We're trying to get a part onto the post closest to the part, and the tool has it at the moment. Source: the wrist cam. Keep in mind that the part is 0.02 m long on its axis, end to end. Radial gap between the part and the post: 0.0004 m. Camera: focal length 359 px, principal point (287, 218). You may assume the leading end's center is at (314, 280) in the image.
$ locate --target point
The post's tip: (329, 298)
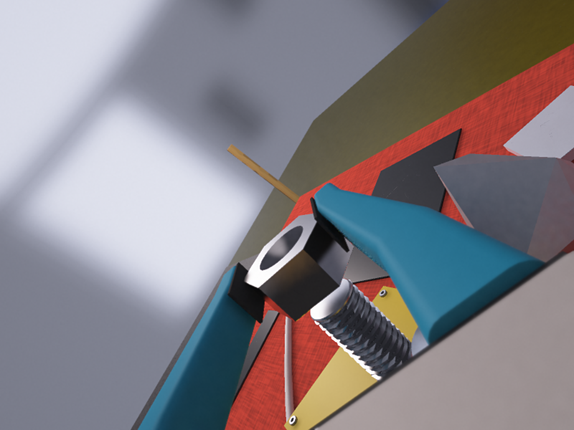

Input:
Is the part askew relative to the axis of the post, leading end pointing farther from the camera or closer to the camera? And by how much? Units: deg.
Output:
0°

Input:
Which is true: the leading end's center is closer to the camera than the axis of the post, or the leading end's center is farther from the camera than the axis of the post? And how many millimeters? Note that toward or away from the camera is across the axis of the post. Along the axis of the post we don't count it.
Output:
Closer, 0.3 mm
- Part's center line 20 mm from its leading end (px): (281, 248)
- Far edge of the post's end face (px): (321, 290)
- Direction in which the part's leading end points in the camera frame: [0.69, 0.69, 0.23]
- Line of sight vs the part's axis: 67°
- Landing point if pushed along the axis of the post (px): (331, 296)
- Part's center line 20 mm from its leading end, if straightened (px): (281, 248)
